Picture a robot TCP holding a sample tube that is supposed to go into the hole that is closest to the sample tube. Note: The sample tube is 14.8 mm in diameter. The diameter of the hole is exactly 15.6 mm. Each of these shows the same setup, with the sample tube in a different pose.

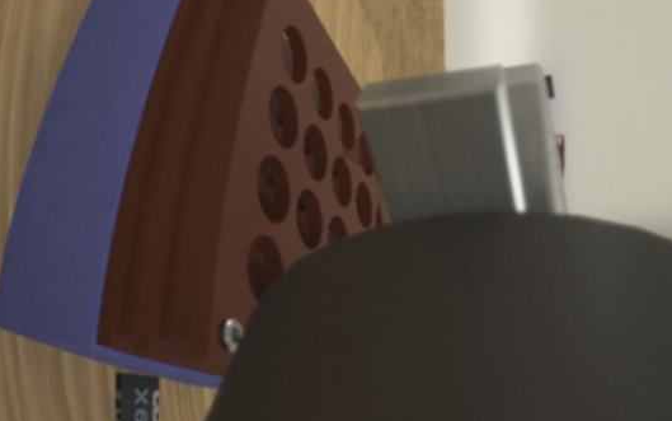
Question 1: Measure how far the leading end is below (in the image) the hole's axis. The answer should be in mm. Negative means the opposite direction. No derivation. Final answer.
0.0
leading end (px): [344, 149]
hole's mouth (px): [315, 152]

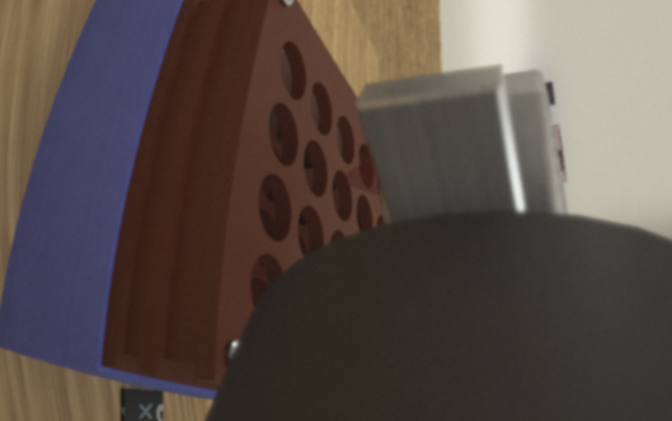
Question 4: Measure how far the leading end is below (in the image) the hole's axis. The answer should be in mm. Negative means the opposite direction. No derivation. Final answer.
3.8
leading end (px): [348, 178]
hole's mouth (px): [316, 168]
